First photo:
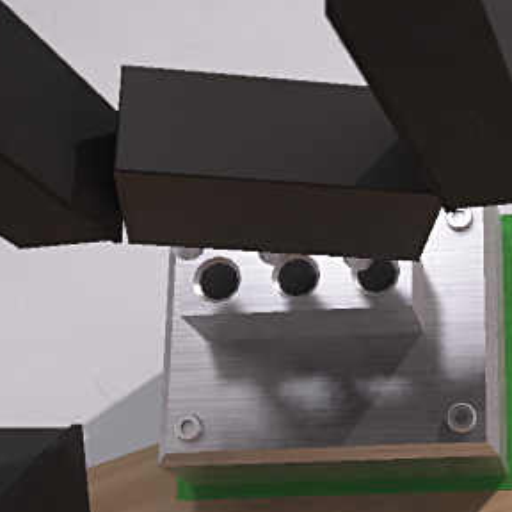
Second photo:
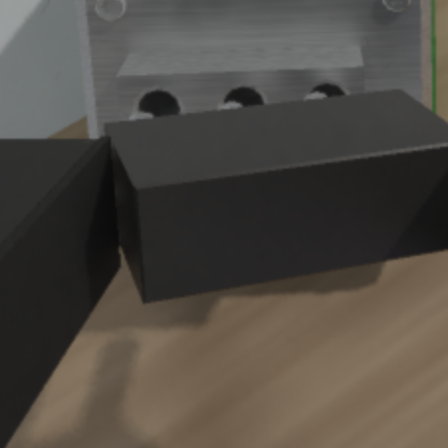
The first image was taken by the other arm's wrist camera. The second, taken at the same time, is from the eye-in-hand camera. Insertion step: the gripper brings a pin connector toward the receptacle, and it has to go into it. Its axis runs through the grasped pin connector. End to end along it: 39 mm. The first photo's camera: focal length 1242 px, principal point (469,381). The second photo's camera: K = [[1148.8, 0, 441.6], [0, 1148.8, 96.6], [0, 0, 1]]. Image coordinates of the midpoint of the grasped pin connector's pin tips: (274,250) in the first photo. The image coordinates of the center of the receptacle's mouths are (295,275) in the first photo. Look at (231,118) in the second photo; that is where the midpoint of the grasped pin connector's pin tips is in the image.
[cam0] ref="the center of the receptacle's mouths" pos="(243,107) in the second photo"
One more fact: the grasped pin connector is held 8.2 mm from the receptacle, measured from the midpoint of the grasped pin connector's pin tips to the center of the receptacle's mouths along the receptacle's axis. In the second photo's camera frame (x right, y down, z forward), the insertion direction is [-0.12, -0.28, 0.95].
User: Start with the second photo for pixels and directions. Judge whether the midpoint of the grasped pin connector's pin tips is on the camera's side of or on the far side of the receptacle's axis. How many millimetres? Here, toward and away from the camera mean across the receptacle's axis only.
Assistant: 0.7 mm to the camera's side
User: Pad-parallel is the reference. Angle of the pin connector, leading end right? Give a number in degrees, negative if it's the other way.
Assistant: -23
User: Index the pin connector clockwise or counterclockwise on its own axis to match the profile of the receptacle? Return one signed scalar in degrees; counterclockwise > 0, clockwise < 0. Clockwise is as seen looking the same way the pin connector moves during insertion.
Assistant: 1
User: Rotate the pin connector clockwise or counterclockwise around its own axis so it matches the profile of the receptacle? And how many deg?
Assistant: 1 degree counterclockwise
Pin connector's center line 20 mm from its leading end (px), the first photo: (279,194)
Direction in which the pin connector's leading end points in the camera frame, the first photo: [-0.19, 0.25, 0.95]
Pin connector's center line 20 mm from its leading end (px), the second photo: (269,164)
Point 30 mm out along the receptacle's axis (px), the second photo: (231,180)
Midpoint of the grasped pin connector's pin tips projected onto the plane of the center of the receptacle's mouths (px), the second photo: (234,101)
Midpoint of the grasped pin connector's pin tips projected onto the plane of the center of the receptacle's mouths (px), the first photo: (288,270)
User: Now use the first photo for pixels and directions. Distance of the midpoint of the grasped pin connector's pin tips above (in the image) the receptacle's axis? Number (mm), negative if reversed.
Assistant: 1.0
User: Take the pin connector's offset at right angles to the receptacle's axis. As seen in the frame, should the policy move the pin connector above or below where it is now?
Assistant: Below
